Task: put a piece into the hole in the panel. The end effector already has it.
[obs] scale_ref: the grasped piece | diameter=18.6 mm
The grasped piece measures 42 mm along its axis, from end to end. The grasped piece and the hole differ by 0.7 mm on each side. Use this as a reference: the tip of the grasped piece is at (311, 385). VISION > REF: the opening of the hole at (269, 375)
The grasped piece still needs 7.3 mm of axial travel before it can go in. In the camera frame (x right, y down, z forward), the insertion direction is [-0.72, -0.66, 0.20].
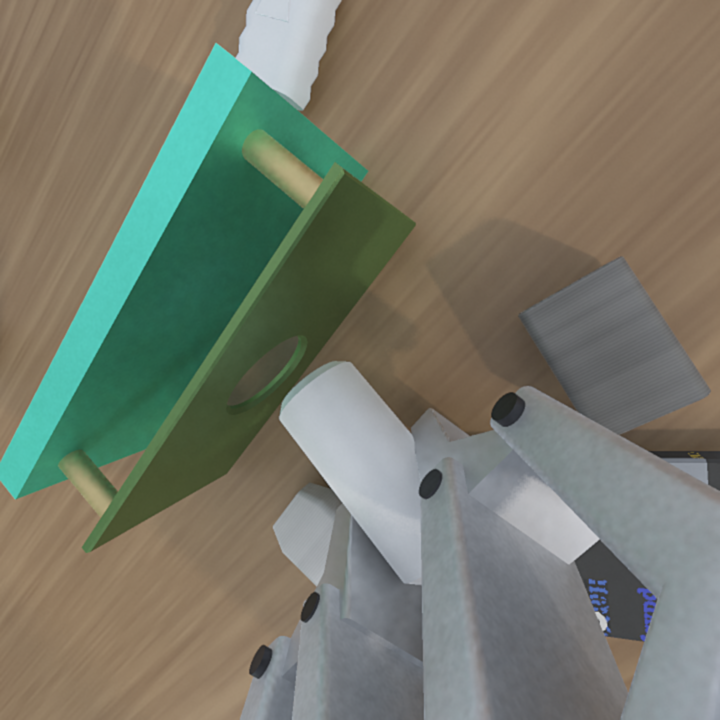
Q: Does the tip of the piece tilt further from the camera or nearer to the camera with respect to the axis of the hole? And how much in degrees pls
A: Further, 1°
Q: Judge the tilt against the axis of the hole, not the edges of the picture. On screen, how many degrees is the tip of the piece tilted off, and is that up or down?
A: 7°, up
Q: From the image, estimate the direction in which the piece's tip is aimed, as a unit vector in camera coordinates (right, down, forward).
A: [-0.63, -0.74, 0.24]
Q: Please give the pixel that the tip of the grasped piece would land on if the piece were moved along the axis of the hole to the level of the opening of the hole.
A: (286, 361)
